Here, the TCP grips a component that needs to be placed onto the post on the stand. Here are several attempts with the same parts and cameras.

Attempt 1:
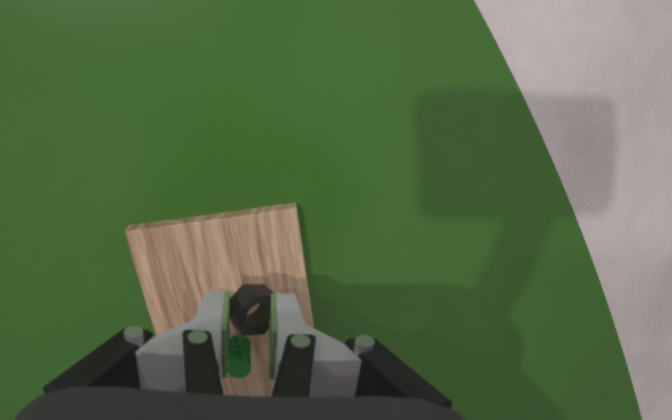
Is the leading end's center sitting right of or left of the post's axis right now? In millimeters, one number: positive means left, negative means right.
-2
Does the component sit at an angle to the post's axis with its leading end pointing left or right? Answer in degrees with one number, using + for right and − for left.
-29
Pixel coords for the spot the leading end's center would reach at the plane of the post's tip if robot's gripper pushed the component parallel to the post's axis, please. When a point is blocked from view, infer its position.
(247, 296)
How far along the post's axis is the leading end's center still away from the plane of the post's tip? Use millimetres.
4 mm

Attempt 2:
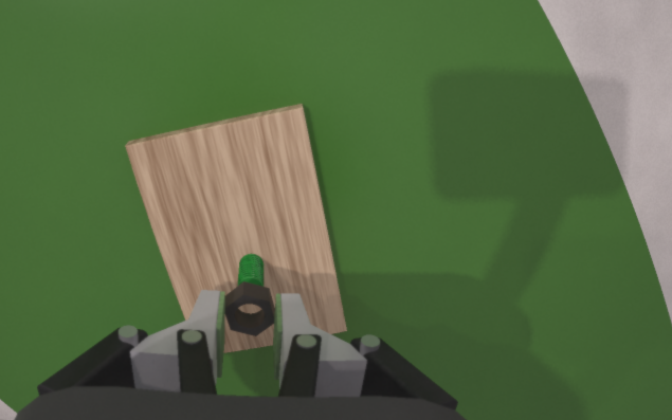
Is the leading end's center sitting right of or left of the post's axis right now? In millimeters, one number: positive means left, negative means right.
0
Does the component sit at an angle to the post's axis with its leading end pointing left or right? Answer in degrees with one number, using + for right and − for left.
0
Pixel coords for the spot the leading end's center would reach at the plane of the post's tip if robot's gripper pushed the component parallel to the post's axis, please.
(250, 288)
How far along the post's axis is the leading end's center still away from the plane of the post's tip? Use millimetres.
7 mm

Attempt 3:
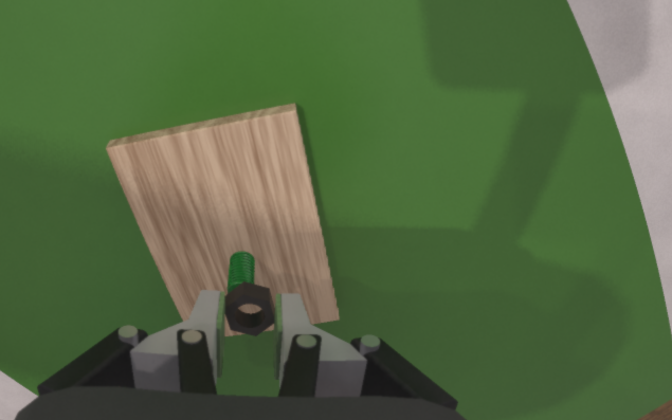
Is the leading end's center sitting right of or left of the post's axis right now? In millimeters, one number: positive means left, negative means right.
-3
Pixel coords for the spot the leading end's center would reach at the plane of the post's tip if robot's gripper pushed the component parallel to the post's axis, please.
(250, 292)
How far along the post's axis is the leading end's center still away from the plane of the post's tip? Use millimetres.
4 mm

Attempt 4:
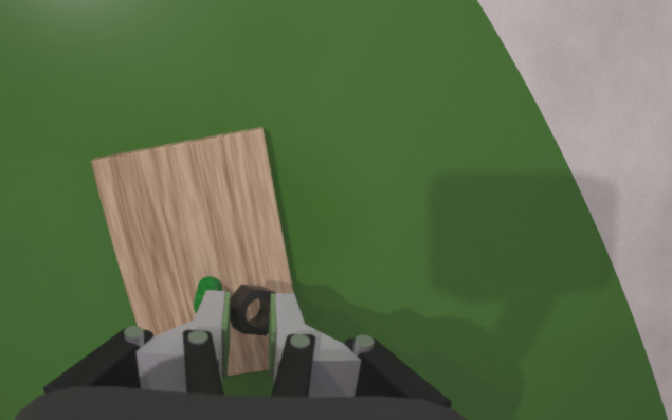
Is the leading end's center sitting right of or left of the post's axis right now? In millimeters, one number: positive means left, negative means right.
-12
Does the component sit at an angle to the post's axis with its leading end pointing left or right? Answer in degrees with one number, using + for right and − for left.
-28
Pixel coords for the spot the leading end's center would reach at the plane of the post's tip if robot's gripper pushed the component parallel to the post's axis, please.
(247, 301)
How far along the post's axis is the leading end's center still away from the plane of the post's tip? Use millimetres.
4 mm

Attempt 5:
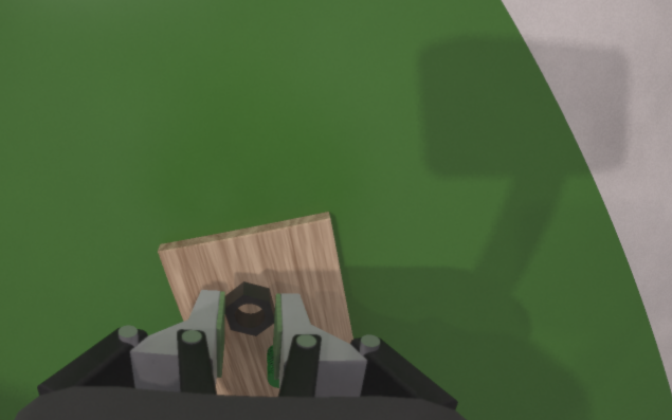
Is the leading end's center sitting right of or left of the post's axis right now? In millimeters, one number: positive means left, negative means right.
9
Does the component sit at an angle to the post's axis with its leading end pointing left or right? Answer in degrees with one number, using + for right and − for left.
0
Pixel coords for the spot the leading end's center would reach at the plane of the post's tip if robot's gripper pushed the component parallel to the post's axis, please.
(250, 300)
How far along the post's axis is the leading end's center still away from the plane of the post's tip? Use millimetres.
1 mm

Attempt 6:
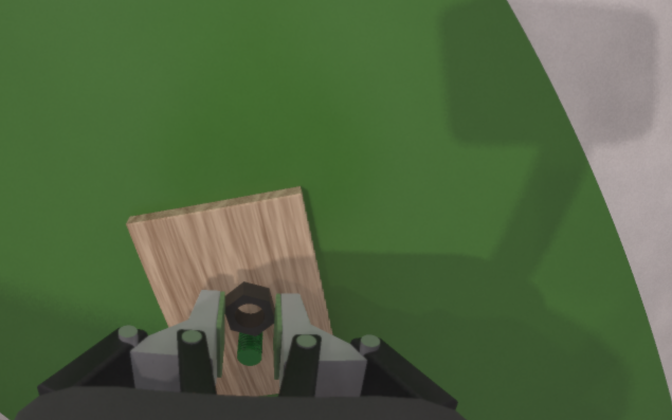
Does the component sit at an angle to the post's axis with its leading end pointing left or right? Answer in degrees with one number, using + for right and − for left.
-1
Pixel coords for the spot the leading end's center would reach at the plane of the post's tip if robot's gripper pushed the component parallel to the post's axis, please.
(250, 300)
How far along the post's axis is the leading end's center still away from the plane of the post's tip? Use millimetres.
1 mm
